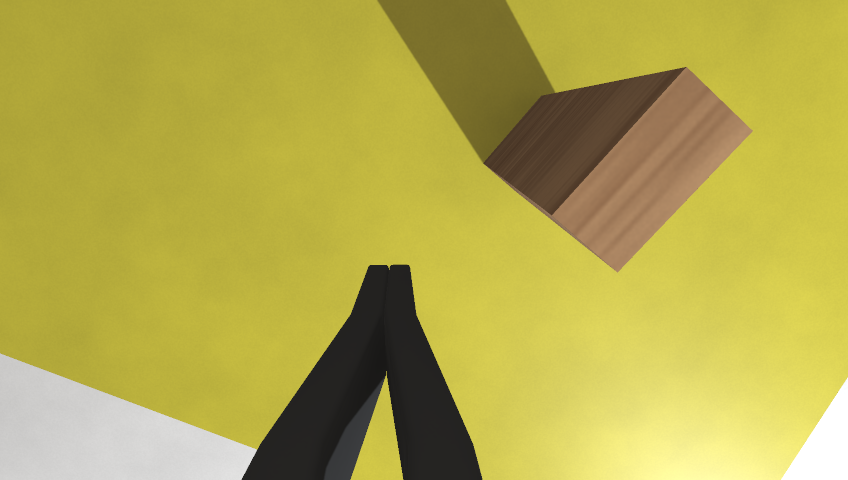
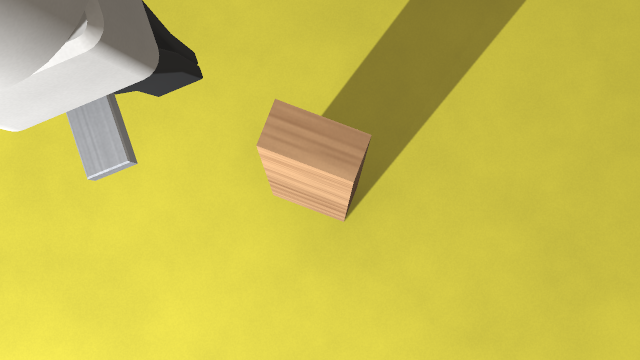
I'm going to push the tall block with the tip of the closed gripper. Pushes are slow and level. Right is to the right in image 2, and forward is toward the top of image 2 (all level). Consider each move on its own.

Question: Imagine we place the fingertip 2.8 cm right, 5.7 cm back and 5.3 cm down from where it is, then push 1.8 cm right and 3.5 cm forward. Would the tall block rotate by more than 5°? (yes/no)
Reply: yes

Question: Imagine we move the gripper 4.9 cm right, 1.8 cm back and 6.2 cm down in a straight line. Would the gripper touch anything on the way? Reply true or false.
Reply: true

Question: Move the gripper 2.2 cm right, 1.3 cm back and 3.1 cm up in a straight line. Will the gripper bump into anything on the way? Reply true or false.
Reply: false

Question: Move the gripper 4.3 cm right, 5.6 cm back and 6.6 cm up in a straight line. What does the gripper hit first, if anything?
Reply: The tall block
